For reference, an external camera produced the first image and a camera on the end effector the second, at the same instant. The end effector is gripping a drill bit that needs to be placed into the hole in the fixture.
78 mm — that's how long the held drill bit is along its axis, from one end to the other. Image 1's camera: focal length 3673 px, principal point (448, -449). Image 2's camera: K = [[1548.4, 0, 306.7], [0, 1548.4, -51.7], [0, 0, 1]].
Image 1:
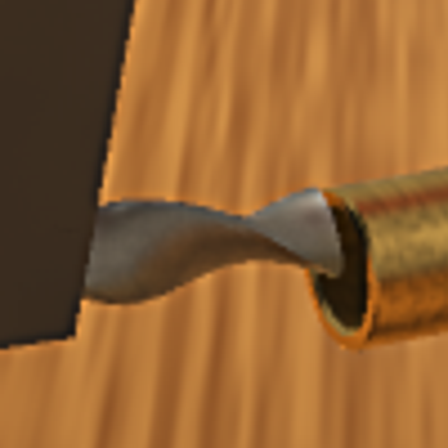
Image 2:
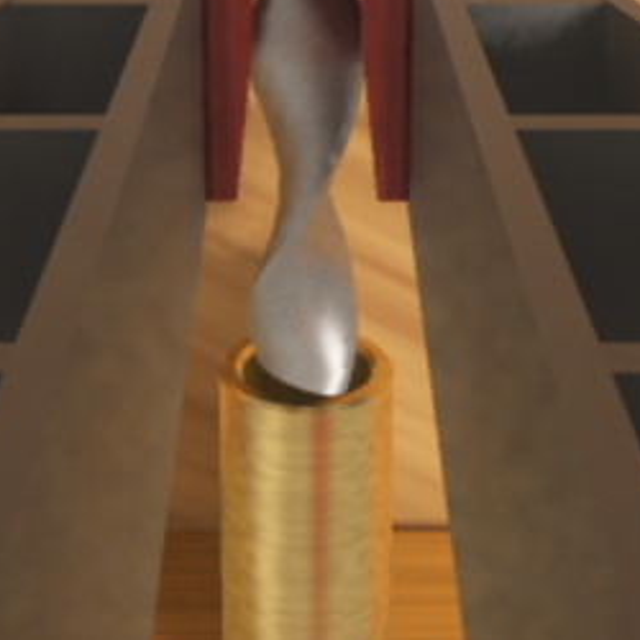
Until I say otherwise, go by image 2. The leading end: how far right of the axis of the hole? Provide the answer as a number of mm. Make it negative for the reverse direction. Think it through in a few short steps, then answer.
Leading end at (301, 371), hole at (306, 364)
Gap along the axis ≈ 1.7 mm
Pushed straight in, it lands at (301, 389)
Its miss has a component of 5.0 px left
Scale that way ≈ 11.35 px/mm
Offset = 5.0 / 11.35 = 0.4 mm
Final answer: -0.4

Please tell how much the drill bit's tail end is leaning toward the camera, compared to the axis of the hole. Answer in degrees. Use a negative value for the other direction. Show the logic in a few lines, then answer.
Leading end at (301, 371)
30 mm back along its center line: (306, 45)
If it were straight, that would be at (301, 38)
The difference has a component of 6.7 px toward the camera
At about 3.53 px/mm, that's 6.7 / 3.53 = 1.9 mm
Its tail end leans asin(1.9 / 30) = 4° that way, so its leading end points away from the camera
Final answer: 4

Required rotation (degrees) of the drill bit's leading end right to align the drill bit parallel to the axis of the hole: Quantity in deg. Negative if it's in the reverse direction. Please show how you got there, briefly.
Leading end at (301, 371)
30 mm back along its center line: (306, 45)
If it were straight, that would be at (301, 38)
The difference has a component of 5.0 px right
At about 12.28 px/mm, that's 5.0 / 12.28 = 0.4 mm
Its tail end leans asin(0.4 / 30) = 1° that way, so its leading end points left
Final answer: 1

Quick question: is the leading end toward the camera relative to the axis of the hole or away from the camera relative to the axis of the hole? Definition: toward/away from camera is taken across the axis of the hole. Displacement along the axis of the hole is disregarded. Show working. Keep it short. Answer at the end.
Image 2: leading end at (301, 371), hole at (306, 364)
Image 1: leading end at (325, 231), hole at (337, 269)
Let g be the gap along the axis, d the offset away from image 2's camera, and s the offset to the right in image 2
s ≈ -0.4 mm
In image 2 it looks -0.6 mm out along the axis: 0.88 g + 0.47 d = -0.6
In image 1 it looks -3.8 mm across the axis (down is positive): 0.9 d - 0.43 s = -3.8
Solving: g = 1.7 mm, d = -4.4 mm
Final answer: Toward
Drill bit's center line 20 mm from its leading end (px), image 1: (132, 252)
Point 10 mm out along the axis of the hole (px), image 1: (243, 287)
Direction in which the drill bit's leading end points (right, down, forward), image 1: [0.88, -0.01, 0.48]
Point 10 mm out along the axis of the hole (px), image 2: (306, 260)
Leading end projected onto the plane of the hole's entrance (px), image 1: (341, 228)

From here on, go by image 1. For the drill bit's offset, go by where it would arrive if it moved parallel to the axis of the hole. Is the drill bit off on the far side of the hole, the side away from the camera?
No

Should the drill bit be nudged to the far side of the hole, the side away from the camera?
Yes

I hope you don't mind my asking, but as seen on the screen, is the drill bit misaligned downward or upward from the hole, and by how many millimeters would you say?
Upward, 3.8 mm

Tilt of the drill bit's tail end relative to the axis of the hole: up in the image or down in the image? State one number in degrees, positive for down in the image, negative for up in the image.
-4

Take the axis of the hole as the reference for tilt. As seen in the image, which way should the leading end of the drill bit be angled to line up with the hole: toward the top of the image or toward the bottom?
top
